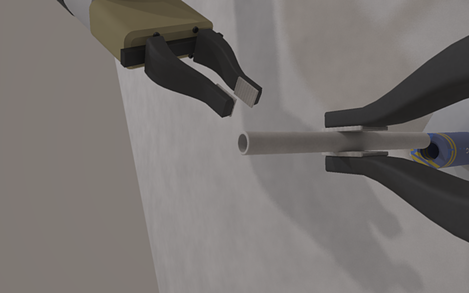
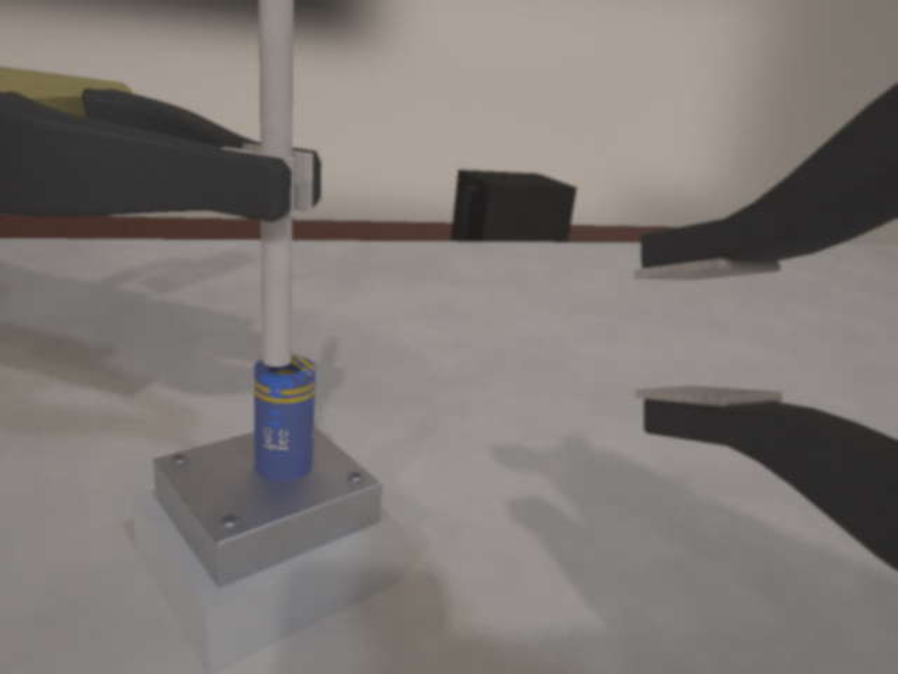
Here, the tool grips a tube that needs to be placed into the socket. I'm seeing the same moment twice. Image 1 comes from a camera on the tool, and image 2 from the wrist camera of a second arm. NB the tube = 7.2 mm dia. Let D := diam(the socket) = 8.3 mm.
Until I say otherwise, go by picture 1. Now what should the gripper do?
Shift the tube 5.0 mm down in the image. Then push it straight in.
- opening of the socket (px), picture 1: (428, 151)
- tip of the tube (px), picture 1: (422, 140)
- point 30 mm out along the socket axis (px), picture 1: (385, 155)
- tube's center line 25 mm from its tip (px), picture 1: (385, 140)
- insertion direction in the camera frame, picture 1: [0.87, -0.04, 0.48]
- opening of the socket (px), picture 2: (285, 366)
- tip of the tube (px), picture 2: (276, 360)
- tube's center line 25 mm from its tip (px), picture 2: (276, 268)
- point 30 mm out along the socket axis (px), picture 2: (287, 259)
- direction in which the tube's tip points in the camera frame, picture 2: [-0.10, 0.92, 0.39]
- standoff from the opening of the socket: 3.9 mm
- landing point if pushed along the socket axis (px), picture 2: (276, 373)
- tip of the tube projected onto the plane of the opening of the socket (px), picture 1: (427, 140)
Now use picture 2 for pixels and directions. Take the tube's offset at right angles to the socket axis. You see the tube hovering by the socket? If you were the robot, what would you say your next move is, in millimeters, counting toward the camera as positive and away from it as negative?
-4.5 mm
